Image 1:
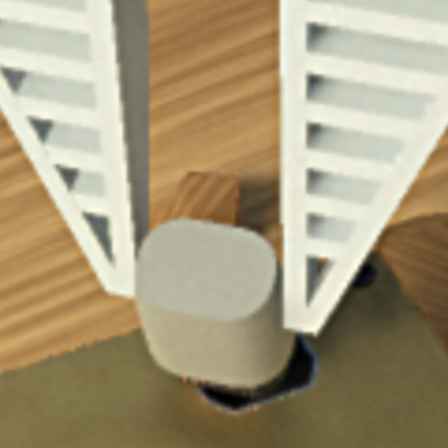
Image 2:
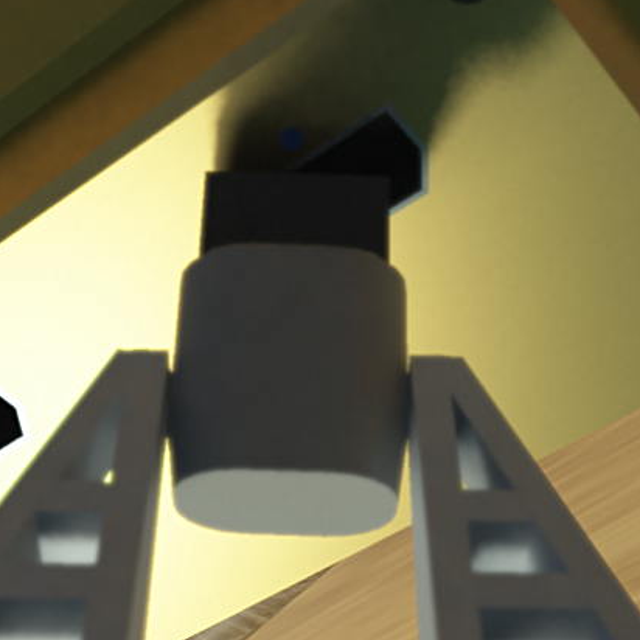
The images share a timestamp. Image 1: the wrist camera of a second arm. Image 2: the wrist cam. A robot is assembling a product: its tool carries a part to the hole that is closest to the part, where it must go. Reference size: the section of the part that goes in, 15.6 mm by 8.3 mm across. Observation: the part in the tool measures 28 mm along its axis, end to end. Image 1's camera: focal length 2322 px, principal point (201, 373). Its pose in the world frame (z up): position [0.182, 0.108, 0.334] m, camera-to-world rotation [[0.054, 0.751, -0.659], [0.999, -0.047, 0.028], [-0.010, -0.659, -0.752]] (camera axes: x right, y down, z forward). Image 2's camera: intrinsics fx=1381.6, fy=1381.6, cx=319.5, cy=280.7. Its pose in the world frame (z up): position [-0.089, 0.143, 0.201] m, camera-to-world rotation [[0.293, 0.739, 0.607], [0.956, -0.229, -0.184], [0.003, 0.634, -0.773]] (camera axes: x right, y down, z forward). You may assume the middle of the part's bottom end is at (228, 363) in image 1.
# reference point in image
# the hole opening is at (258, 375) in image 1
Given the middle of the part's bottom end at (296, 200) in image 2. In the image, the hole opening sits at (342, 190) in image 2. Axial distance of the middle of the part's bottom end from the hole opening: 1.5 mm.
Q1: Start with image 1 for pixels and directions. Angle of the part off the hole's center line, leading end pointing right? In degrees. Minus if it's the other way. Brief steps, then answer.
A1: Leading end at (228, 363)
20 mm back along its center line: (212, 298)
If it were straight, that would be at (228, 257)
The difference has a component of 15.4 px left
At about 7.99 px/mm, that's 15.4 / 7.99 = 1.9 mm
Its rear end leans asin(1.9 / 20) = 5° that way, so its leading end points right
So: 5
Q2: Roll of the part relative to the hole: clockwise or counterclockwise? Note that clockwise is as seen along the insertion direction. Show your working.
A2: Across its leading end, its midline runs from (172, 351) to (285, 374)
Matched to the hole, that would run from (175, 388) to (281, 337)
So it's rolled about 40° clockwise
So: Clockwise
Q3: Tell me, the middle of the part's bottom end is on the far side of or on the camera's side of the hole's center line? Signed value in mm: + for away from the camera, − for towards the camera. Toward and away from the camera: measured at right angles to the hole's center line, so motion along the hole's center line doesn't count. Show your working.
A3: Image 1: leading end at (228, 363), hole at (258, 375)
Image 2: leading end at (296, 200), hole at (342, 190)
Let g be the gap along the axis, d the offset away from image 1's camera, and s the offset to the right in image 1
s ≈ -4.0 mm
In image 1 it looks 1.6 mm out along the axis: 0.66 g + 0.75 d + 0.01 s = 1.6
In image 2 it looks 0.8 mm out along the axis: 0.58 g - 0.8 d - 0.16 s = 0.8
Solving: g = 1.5 mm, d = 0.9 mm
So: 0.9
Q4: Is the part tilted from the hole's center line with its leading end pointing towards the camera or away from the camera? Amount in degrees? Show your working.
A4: If it were straight, the part would be seen about 41° from end-on
It's seen about 24° from end-on
Its rear end leans 41 - 24 = 17° towards the camera, so its leading end points away from the camera
So: 17 degrees away
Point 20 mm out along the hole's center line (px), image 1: (259, 271)
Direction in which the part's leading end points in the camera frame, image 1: [0.11, 0.40, 0.91]
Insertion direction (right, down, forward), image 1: [0.01, 0.66, 0.75]
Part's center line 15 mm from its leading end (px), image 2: (290, 350)
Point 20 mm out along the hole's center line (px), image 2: (346, 342)
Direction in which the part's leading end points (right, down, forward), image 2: [0.02, -0.85, 0.53]
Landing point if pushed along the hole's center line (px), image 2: (296, 190)
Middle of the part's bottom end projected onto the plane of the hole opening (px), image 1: (228, 370)
